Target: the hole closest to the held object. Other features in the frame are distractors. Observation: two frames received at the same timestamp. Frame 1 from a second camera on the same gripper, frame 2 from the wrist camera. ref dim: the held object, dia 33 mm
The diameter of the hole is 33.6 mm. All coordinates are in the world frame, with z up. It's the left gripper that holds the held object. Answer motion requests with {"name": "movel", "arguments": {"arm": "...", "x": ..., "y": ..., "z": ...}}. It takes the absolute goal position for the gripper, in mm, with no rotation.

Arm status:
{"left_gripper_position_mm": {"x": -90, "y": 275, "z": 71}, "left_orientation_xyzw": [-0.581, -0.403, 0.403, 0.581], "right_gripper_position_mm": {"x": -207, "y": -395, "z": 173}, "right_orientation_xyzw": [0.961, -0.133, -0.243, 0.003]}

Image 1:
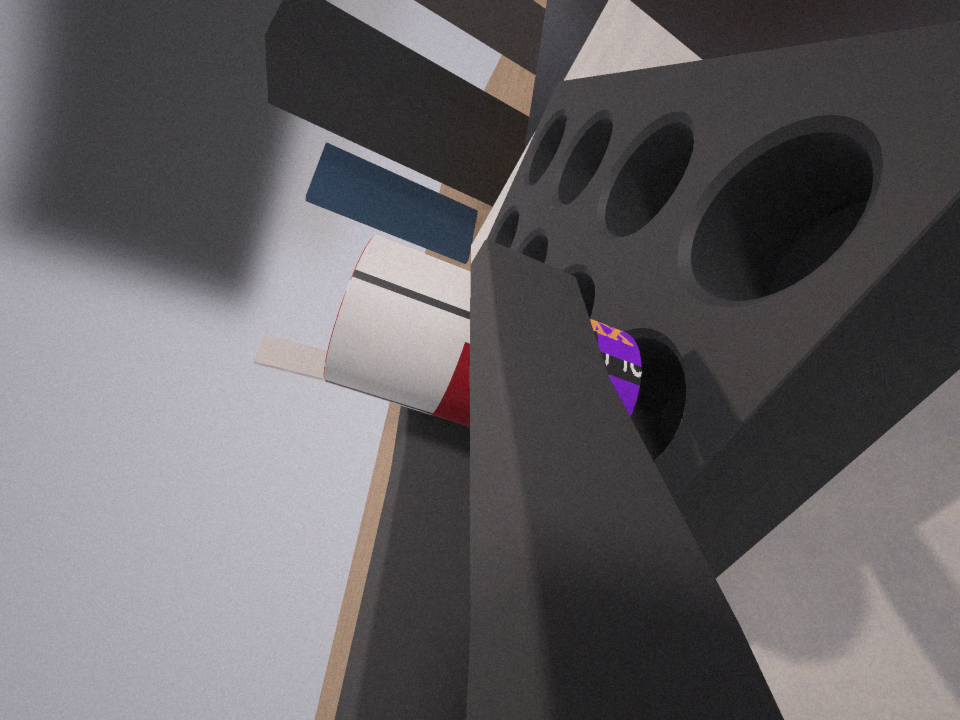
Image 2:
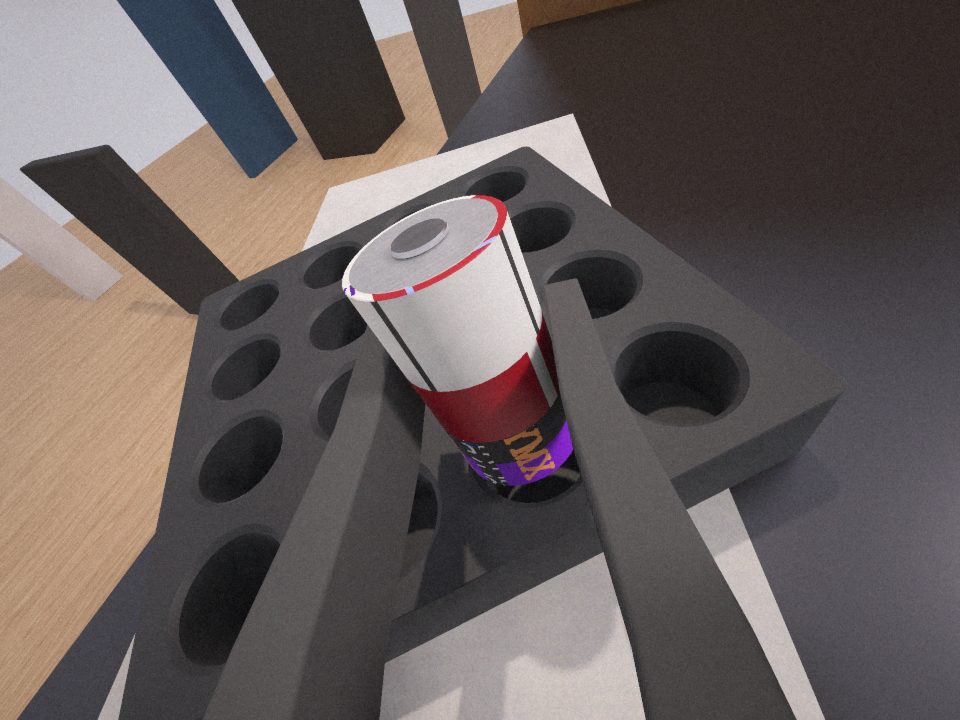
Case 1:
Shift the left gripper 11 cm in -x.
{"name": "movel", "arguments": {"arm": "left", "x": -200, "y": 275, "z": 71}}
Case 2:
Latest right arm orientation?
[0.961, -0.133, -0.243, 0.003]
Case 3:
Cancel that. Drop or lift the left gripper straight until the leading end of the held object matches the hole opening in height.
{"name": "movel", "arguments": {"arm": "left", "x": -90, "y": 275, "z": 65}}
